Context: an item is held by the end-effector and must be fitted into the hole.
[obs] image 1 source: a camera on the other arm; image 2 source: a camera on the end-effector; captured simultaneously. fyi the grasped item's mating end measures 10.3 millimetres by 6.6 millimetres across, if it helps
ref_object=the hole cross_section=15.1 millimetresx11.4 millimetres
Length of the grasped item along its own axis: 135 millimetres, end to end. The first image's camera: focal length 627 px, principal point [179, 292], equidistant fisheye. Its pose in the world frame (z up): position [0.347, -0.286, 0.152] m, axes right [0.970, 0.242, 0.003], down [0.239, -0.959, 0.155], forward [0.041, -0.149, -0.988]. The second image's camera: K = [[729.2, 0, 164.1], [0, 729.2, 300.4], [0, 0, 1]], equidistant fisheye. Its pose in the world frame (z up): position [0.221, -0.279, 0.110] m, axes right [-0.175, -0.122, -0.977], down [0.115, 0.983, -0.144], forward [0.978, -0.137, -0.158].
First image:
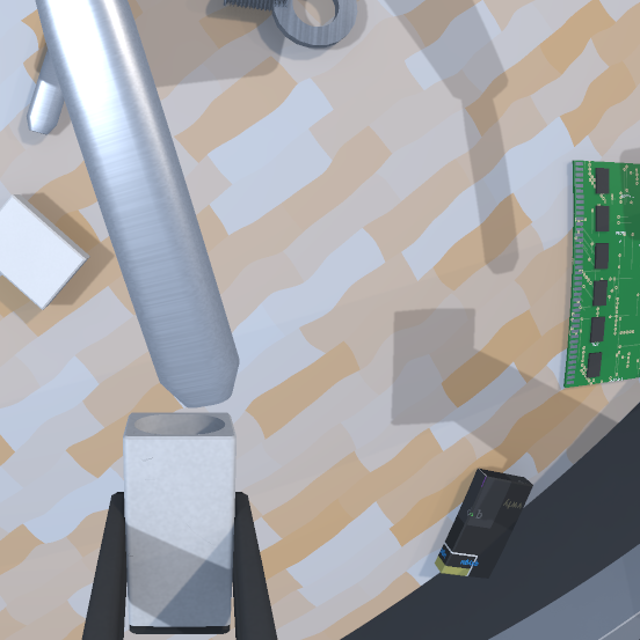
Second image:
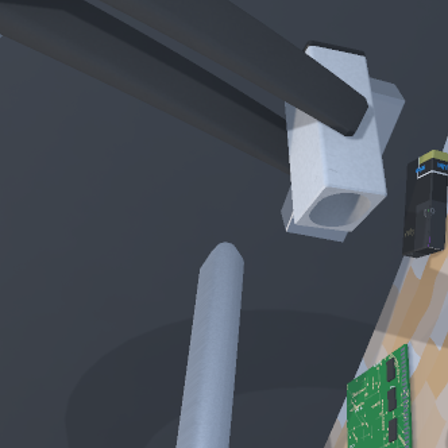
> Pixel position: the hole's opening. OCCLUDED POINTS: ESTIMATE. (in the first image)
[179, 423]
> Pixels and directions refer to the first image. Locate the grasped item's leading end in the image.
[208, 398]
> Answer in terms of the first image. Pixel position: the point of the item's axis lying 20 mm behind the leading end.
[159, 247]
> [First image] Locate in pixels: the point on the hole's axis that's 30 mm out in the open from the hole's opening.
[179, 242]
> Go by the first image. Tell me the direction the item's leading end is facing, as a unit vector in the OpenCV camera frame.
[0.29, 0.92, 0.26]
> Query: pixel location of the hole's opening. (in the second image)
[339, 210]
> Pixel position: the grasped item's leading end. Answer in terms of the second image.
[223, 252]
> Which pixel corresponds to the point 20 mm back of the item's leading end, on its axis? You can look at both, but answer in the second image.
[214, 333]
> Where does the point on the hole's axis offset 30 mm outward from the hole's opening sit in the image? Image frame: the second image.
[351, 349]
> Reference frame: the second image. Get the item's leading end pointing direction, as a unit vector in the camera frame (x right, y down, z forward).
[0.13, -0.76, 0.64]
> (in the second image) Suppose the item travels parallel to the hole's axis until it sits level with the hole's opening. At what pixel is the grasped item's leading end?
[222, 203]
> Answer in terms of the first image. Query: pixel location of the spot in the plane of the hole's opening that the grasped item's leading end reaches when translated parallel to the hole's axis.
[207, 479]
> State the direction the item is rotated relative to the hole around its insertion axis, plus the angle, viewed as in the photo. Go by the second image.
clockwise, 15.0°
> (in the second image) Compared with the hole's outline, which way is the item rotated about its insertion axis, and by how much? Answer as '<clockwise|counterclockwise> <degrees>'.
clockwise 15.0
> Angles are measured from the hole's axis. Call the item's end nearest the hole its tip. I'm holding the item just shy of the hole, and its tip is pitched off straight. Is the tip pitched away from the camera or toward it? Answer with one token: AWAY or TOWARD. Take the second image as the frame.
AWAY
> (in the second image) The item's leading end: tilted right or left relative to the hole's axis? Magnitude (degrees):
3.2° right
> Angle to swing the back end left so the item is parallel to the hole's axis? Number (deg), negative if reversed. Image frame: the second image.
-3.2
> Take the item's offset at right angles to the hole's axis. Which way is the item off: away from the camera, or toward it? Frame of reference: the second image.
toward
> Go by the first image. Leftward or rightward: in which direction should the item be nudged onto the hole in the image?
Leftward
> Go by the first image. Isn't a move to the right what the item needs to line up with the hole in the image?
No
